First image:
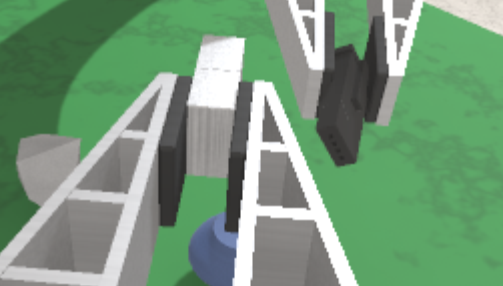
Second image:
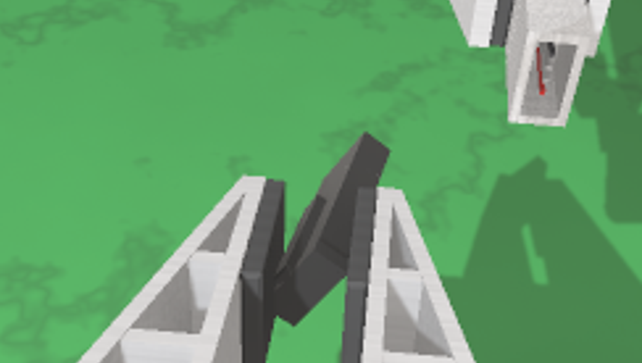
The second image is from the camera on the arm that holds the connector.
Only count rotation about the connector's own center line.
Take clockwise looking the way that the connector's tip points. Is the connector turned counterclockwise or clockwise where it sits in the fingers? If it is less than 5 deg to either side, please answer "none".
clockwise
